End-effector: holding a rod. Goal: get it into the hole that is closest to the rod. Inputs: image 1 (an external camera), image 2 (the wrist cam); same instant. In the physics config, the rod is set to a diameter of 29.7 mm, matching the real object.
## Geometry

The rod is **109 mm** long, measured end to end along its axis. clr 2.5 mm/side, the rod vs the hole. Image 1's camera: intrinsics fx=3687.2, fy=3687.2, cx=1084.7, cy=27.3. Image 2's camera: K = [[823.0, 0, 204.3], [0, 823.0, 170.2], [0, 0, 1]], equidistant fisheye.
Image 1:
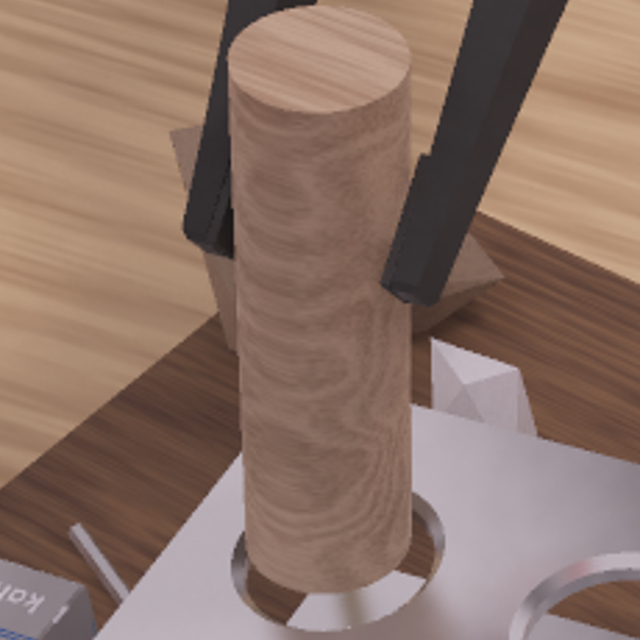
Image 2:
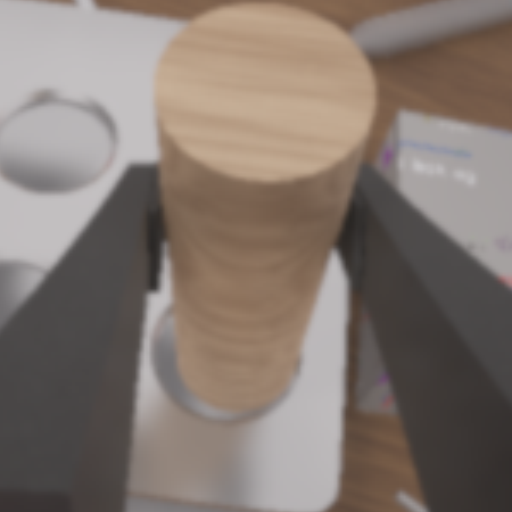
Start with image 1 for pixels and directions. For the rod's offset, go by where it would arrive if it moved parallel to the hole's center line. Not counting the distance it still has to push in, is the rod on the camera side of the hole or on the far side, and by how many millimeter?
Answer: On the far side, 2.7 mm.
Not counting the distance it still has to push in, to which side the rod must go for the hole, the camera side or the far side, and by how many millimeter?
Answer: To the camera side, 2.7 mm.
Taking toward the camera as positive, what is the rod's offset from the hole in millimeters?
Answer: -2.7 mm
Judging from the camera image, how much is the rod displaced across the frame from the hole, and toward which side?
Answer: 1.1 mm toward the left
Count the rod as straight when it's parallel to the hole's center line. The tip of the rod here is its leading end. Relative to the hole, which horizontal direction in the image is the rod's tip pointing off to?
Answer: Left
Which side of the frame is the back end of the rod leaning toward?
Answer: Right
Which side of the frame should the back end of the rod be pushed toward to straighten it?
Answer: Left
